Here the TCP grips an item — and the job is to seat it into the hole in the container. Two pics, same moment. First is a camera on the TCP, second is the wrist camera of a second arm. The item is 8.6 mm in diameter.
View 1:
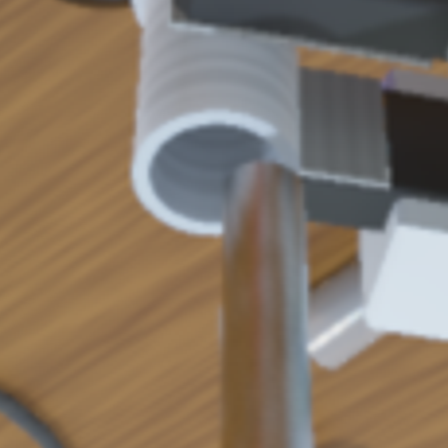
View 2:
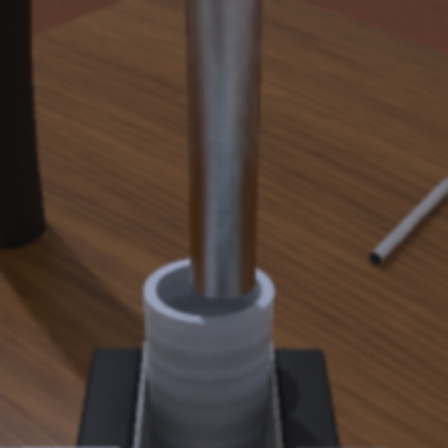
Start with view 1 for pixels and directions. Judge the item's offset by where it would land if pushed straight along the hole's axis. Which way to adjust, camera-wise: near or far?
Far.
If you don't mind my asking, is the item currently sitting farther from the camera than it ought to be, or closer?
closer
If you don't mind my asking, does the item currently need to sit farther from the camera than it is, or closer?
farther
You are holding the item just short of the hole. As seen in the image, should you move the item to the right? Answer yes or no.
No
